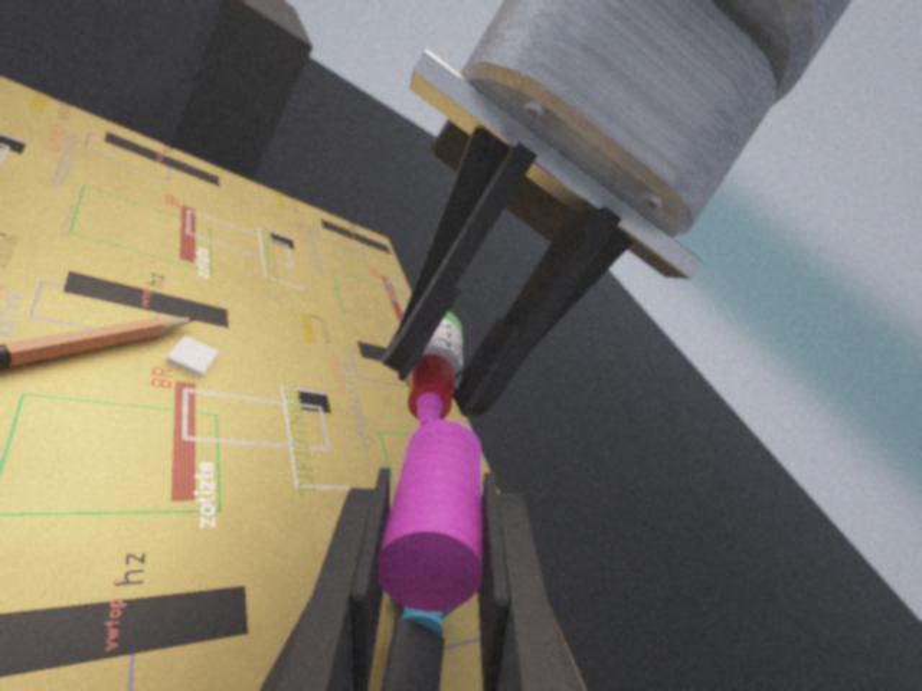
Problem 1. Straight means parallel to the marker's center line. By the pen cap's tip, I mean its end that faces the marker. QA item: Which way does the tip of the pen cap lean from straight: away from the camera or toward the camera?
The tip leans 2.7° away from the camera.
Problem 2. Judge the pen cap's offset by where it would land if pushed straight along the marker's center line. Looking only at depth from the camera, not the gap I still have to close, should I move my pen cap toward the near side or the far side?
Toward the near side.
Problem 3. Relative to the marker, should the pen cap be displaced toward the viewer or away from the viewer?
Toward the viewer
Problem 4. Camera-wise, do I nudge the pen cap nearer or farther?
nearer
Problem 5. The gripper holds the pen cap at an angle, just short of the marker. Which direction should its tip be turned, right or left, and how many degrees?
Left, 2.9 degrees
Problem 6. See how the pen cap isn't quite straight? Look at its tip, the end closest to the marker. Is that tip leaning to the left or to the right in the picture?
Right
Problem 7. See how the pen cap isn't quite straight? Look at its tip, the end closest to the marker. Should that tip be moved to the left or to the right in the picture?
Left
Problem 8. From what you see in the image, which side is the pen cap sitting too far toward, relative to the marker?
The right
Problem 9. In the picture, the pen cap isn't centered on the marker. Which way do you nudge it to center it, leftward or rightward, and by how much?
Leftward, 4.0 mm
